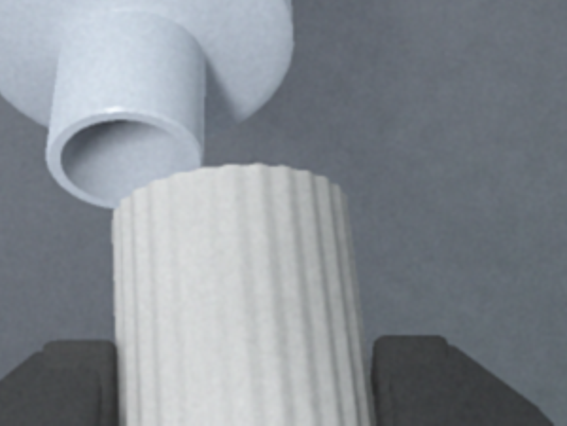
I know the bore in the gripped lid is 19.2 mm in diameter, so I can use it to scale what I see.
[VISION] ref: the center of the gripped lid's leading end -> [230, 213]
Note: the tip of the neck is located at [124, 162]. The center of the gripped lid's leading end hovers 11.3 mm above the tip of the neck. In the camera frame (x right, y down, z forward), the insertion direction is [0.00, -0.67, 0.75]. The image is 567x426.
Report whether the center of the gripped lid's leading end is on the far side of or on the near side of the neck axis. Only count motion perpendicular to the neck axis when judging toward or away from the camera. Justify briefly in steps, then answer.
Leading end at [230, 213], neck at [124, 162]
Gap along the axis ≈ 11.3 mm
Pushed straight on, it lands at [229, 129]
Its miss has a component of 36.2 px to the near side
Scale that way ≈ 5.9 px/mm
Offset = 36.2 / 5.9 = 6.1 mm
Answer: Near side
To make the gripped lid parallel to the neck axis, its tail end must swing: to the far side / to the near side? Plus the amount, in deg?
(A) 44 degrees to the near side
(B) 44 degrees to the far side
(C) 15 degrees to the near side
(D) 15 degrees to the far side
C
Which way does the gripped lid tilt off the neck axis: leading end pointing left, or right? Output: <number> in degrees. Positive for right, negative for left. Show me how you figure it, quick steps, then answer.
Leading end at [230, 213]
20 mm back along its center line: [245, 412]
If it were straight, that would be at [230, 390]
The difference has a component of 18.5 px right
At about 10.74 px/mm, that's 18.5 / 10.74 = 1.7 mm
Its tail end leans asin(1.7 / 20) = 5° that way, so its leading end points left
Answer: -5
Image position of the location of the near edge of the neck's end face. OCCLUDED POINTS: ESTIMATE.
[124, 109]
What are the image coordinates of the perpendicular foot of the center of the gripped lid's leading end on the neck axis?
[118, 245]
